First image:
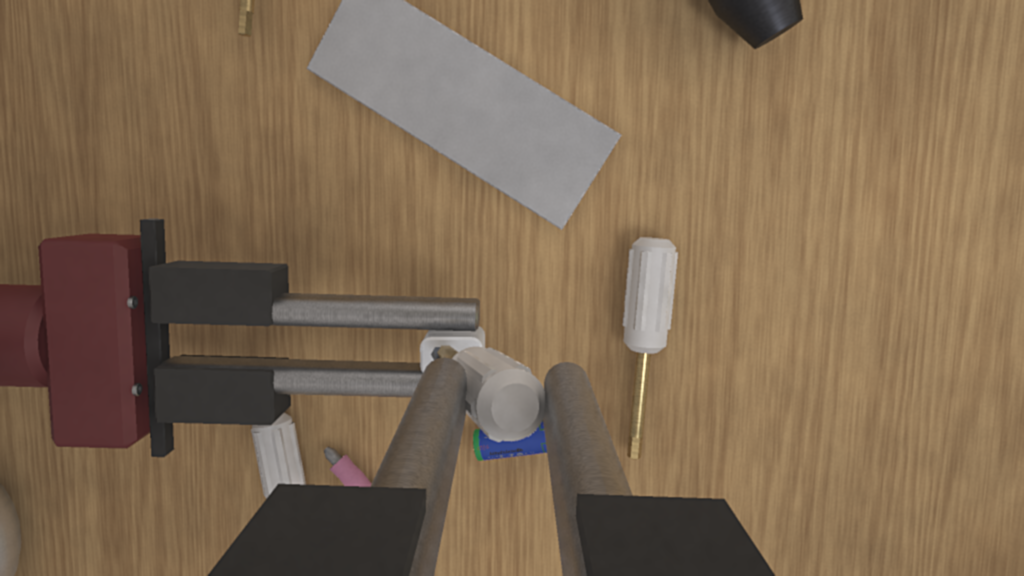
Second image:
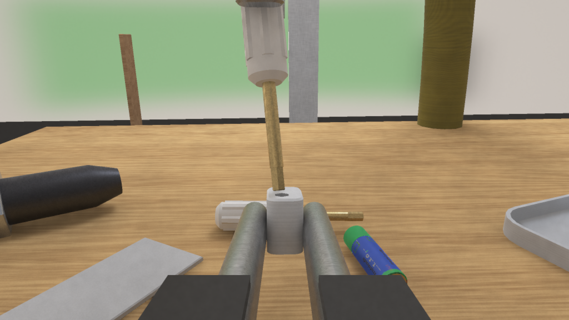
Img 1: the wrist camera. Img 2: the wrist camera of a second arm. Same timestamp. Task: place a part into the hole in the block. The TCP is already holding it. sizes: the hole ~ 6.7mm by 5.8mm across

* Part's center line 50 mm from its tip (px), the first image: (474, 375)
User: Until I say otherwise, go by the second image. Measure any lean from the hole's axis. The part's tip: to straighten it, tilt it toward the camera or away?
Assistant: Away, by 16°.
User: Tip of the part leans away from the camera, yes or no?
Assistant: No
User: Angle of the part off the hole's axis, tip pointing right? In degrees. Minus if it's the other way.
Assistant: 5
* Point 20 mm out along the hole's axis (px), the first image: (433, 368)
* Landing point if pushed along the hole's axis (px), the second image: (279, 193)
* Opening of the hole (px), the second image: (281, 194)
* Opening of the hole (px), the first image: (439, 354)
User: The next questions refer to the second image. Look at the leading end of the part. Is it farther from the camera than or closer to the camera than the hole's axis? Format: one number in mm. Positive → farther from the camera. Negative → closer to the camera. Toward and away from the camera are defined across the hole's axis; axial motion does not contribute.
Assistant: 2
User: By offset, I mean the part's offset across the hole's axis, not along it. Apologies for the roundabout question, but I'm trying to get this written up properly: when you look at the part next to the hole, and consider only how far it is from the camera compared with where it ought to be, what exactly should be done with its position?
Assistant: Move it closer to the camera
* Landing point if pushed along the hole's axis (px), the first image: (445, 351)
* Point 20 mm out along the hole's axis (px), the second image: (281, 148)
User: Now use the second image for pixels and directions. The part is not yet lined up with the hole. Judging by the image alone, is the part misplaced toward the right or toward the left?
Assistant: Toward the left
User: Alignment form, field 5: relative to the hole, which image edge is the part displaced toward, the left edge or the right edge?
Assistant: Left edge
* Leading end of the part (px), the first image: (445, 352)
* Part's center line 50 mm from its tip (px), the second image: (268, 79)
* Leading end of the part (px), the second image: (278, 190)
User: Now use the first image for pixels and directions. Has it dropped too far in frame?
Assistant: No
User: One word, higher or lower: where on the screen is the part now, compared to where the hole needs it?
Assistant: higher
